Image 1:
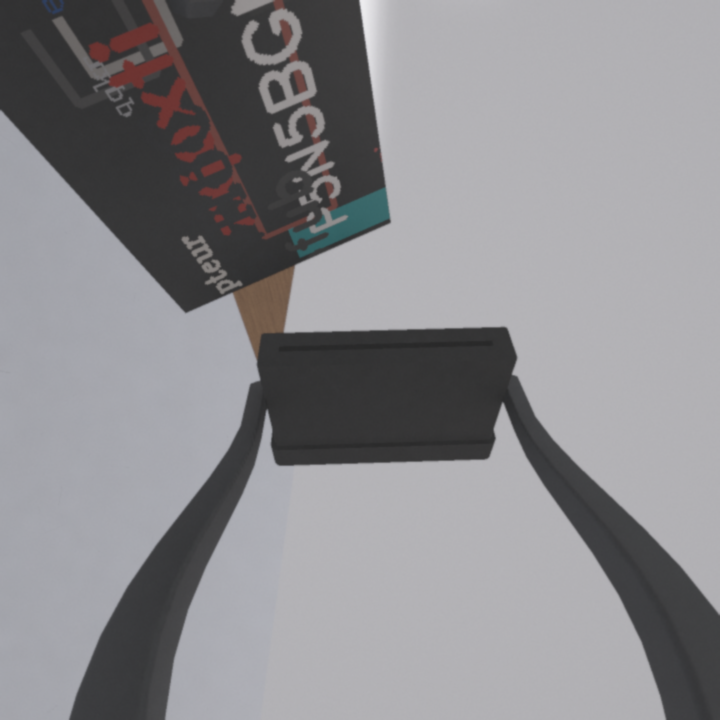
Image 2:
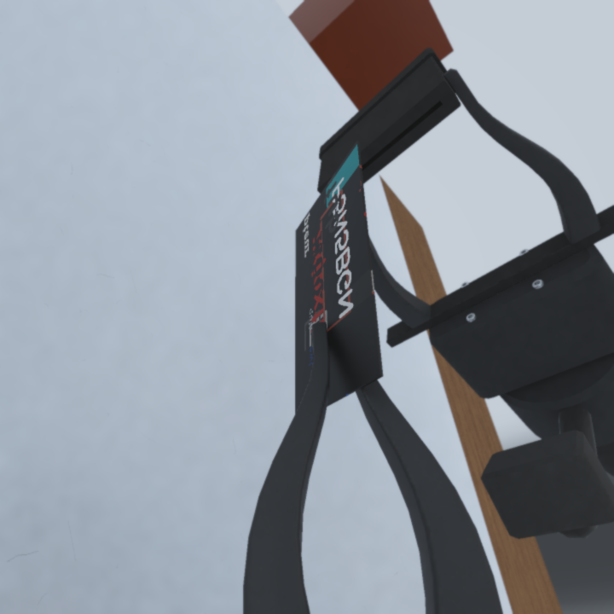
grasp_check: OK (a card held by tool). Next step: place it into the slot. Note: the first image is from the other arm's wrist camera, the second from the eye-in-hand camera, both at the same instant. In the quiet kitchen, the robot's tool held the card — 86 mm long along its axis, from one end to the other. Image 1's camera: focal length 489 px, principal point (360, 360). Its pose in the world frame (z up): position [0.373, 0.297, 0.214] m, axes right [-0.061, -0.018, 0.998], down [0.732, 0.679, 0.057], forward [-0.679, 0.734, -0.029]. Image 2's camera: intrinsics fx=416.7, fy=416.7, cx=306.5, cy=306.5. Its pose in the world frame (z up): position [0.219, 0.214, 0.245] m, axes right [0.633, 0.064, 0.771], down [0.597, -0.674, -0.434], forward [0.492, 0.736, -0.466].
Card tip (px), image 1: (289, 266)
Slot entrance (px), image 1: (386, 346)
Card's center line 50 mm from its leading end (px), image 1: (195, 67)
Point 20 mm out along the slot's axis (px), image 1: (389, 284)
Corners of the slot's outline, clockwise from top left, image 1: (280, 346), (490, 340), (491, 345), (280, 351)
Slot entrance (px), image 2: (383, 151)
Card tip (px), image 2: (323, 191)
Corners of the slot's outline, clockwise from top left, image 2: (333, 189), (438, 101), (441, 105), (335, 192)
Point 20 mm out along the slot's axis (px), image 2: (385, 172)
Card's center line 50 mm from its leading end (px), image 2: (327, 300)
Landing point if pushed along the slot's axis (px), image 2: (325, 171)
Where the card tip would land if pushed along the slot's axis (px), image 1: (296, 322)

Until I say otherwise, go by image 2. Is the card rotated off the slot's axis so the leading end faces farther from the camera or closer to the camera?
Closer

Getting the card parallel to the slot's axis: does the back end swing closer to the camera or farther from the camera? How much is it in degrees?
Closer, 18 degrees

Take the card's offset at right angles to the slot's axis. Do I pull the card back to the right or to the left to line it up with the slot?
right

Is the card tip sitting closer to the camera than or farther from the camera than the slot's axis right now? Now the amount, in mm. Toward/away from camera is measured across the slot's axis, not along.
Farther, 7.9 mm

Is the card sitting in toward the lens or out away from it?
out

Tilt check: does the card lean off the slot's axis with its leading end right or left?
Left

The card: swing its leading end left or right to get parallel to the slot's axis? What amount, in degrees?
Right, 4 degrees

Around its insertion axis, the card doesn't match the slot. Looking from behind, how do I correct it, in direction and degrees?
Clockwise by 20°

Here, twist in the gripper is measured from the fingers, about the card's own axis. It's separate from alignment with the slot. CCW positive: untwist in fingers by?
+26°

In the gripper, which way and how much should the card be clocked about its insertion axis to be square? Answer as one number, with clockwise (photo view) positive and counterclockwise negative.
-26°

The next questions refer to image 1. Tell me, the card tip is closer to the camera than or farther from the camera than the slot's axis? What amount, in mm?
Farther, 10.5 mm

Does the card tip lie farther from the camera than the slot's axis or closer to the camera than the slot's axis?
Farther
